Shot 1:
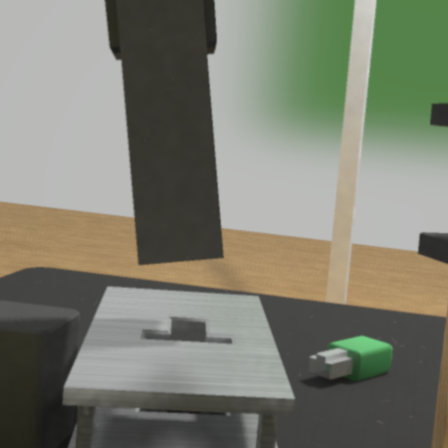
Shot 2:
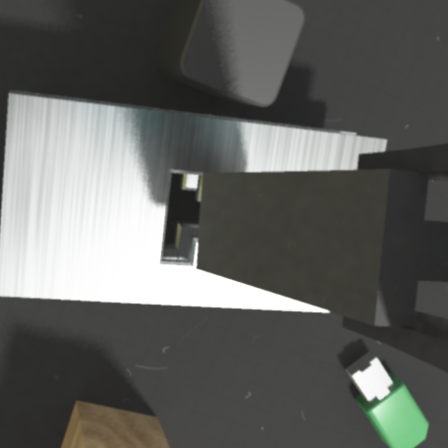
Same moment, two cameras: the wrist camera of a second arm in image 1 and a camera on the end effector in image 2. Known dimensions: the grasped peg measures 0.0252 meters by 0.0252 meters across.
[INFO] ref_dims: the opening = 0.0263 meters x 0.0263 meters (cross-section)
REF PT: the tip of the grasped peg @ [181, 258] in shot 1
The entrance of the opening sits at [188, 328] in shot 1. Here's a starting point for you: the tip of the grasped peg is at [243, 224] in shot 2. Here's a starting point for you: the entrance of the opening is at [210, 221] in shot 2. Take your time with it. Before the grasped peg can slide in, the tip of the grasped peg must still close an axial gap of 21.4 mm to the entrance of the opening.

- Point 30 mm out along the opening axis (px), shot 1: [196, 233]
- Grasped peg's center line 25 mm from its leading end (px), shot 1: [175, 178]
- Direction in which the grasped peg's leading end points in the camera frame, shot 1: [0.08, 1.00, 0.03]
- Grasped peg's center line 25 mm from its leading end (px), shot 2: [285, 230]
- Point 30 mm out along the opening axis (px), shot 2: [239, 244]
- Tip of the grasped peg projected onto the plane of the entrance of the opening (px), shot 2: [222, 209]
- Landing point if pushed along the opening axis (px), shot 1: [176, 325]
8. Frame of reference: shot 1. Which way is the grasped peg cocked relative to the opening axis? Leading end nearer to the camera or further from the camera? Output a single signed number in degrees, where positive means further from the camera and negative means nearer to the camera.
-6.3
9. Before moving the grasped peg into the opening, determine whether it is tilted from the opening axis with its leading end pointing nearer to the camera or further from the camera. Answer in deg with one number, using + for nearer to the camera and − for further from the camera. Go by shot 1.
6.3
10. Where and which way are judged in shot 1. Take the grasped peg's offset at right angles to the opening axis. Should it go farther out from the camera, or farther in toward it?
Farther in toward the camera, 3 mm.
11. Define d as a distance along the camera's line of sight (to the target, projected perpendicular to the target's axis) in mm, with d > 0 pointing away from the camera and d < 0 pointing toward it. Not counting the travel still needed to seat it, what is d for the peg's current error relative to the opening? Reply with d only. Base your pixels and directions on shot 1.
3
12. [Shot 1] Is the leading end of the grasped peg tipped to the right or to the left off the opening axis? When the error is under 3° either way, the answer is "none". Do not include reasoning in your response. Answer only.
Right
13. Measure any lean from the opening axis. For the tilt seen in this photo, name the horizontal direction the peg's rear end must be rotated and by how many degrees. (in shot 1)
Right, 9.0°
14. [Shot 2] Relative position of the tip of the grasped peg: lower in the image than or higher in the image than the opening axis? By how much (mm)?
3 mm higher
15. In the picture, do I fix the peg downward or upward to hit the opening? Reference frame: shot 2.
Fix it downward in the picture.
